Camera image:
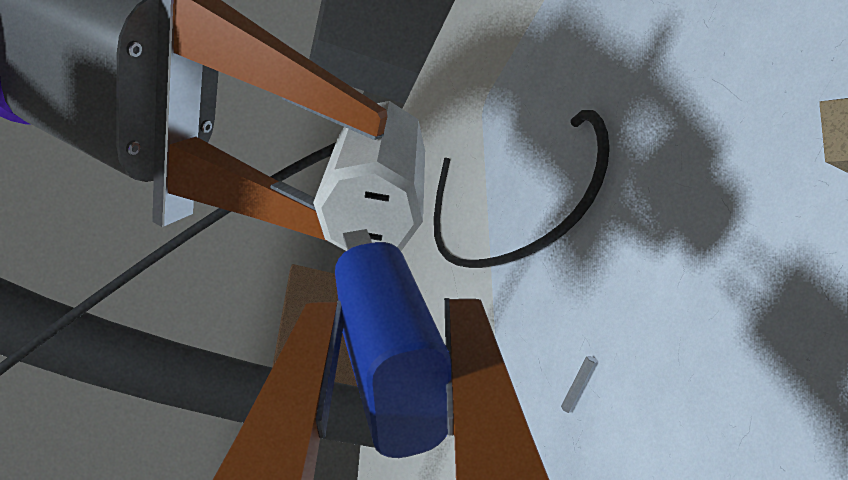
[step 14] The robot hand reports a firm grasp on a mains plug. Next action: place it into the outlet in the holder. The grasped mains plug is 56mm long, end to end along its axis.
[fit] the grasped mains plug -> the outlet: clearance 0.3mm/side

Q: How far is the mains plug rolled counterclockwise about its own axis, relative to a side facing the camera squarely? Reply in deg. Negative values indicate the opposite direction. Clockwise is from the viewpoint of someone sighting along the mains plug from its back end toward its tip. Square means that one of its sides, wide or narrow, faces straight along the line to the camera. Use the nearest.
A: -11

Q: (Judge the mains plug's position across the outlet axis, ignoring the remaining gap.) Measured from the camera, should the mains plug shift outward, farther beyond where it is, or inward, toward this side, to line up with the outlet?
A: Inward

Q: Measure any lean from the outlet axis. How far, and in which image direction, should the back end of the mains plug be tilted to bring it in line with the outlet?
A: 17° to the left

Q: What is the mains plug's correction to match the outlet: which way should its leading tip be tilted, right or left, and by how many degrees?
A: Right, 17 degrees

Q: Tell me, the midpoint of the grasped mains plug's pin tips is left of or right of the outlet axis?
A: Left

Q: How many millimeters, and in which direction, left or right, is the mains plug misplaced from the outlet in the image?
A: 3 mm, left

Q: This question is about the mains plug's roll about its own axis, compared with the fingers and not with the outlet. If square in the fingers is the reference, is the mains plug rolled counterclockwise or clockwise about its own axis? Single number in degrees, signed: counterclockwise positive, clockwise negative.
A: -1

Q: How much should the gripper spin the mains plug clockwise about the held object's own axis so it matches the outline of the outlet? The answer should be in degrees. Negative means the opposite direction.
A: 13
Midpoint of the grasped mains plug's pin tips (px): (356, 252)
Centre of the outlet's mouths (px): (373, 216)
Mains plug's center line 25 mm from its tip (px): (377, 310)
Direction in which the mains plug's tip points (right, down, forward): [-0.28, -0.52, 0.81]
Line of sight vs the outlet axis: 27°
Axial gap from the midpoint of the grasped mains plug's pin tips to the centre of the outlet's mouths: 14 mm
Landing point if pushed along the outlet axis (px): (362, 227)
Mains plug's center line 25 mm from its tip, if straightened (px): (345, 307)
